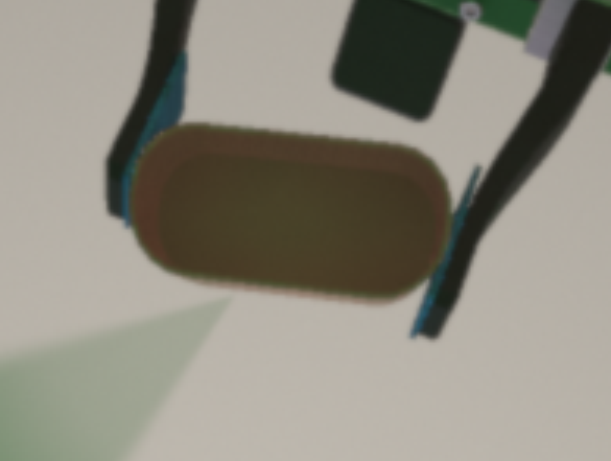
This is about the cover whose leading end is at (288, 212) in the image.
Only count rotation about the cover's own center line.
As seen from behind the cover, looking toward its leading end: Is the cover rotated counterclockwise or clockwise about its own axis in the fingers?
clockwise
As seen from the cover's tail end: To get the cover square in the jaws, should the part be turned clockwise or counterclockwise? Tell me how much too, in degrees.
13° counterclockwise
